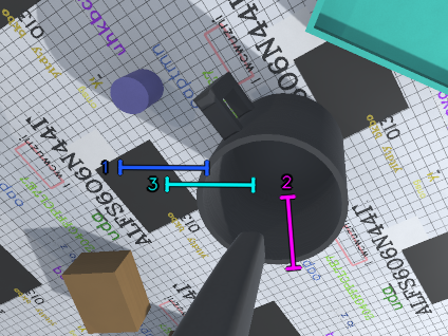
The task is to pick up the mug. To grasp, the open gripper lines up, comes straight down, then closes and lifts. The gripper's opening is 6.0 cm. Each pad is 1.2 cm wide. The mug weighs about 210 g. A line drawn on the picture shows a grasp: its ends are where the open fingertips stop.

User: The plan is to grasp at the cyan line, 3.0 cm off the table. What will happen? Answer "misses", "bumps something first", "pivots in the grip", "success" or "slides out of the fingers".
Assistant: success
